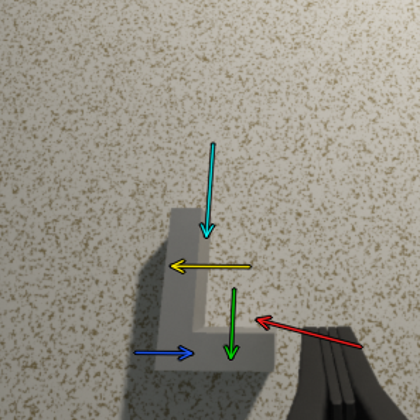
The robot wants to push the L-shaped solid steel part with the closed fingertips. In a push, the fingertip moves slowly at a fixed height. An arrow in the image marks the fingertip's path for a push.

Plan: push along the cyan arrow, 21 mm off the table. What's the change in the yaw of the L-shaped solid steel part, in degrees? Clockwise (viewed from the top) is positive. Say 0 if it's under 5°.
0
